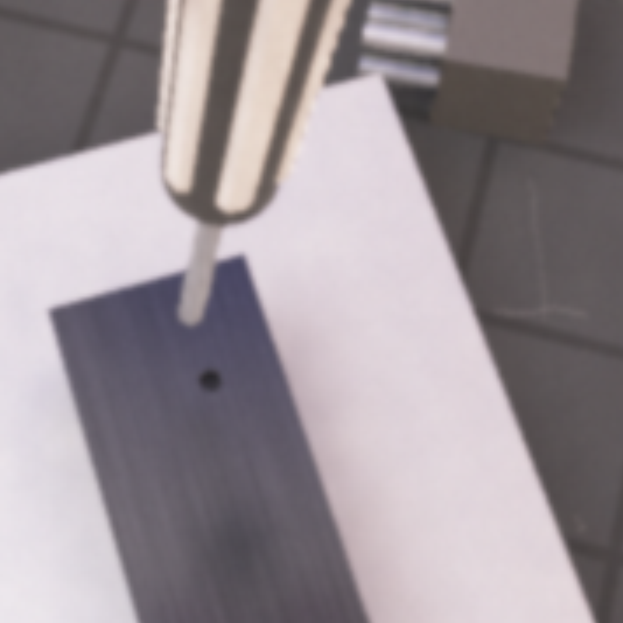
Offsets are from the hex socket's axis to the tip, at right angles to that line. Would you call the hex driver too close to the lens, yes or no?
No

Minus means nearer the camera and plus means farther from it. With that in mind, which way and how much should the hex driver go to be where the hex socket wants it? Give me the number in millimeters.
-1.9 mm

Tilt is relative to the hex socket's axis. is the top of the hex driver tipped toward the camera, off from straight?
yes

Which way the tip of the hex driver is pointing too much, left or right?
It points too much to the left.

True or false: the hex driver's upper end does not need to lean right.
true

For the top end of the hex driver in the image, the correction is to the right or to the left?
left

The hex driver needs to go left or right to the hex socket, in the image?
Right
